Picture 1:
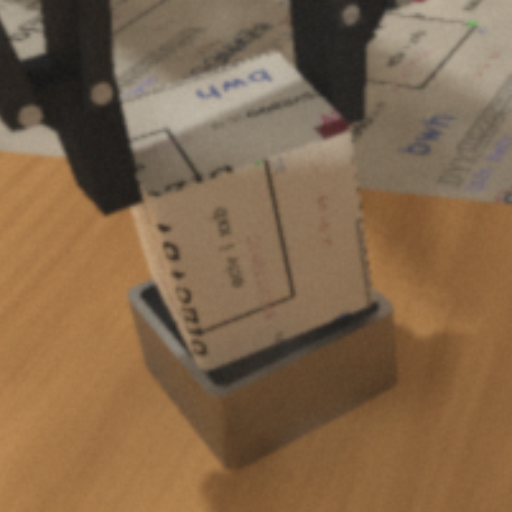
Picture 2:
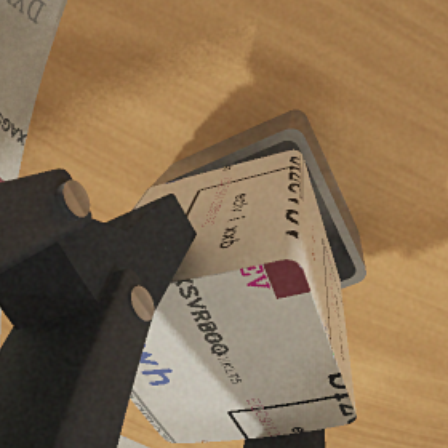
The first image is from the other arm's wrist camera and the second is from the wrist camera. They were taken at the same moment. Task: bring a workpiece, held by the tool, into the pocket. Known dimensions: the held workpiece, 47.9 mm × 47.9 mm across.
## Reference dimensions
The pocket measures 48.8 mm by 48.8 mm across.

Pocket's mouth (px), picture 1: (257, 300)
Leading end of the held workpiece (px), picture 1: (258, 285)
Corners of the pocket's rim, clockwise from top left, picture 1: (135, 292), (289, 226), (384, 308), (218, 390)
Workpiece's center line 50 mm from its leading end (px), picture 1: (221, 124)
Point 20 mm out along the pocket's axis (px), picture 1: (247, 239)
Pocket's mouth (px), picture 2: (254, 239)
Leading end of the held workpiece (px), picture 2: (244, 241)
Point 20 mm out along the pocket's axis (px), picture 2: (244, 276)
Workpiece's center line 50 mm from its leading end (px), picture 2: (218, 367)
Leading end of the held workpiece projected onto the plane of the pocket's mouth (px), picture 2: (246, 236)
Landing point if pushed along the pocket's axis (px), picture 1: (260, 293)
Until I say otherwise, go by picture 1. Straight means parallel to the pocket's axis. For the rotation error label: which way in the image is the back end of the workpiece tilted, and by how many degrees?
Left, 2.8°
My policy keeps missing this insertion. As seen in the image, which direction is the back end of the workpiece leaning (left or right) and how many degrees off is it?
Left, 2.8 degrees
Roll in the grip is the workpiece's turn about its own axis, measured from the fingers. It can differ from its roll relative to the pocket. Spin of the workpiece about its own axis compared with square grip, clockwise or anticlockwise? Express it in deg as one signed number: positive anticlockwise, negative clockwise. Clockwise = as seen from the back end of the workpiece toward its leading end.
-8.9
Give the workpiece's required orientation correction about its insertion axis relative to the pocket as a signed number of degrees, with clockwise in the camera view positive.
-8.9°
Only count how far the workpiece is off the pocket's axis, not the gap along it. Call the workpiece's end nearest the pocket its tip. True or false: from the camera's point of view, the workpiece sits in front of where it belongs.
False
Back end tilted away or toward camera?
toward
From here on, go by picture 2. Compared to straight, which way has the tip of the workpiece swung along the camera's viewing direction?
Toward the camera
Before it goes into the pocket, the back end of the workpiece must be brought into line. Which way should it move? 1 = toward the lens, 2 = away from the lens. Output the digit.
1
